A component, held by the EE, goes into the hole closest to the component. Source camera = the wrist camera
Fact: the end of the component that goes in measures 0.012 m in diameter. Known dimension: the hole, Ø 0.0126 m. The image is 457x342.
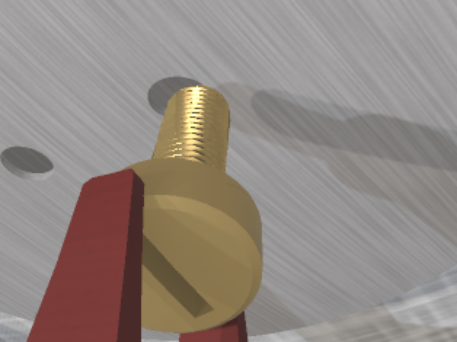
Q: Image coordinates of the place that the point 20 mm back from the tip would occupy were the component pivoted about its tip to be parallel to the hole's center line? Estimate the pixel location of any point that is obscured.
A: (193, 198)

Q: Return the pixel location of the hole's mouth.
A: (179, 98)

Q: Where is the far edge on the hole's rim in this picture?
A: (178, 119)

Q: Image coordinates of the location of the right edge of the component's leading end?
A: (229, 115)

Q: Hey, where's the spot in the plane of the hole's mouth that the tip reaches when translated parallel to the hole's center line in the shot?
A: (200, 79)

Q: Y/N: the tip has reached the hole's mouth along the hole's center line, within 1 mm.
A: no

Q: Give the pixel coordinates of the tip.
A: (198, 112)

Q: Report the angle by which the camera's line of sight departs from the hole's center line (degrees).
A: 46

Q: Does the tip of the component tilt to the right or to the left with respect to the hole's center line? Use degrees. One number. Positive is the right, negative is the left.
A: +4

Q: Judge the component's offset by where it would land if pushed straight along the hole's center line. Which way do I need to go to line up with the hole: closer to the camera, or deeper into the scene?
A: Deeper into the scene.

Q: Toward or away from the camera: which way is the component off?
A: Toward the camera

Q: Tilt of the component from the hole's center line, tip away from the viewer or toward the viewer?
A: away

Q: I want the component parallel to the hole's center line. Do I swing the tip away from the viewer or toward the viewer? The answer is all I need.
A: toward

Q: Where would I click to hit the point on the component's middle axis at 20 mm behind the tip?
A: (188, 164)

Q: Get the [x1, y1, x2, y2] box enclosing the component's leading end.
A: [167, 84, 229, 139]

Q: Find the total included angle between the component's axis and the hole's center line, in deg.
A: 22
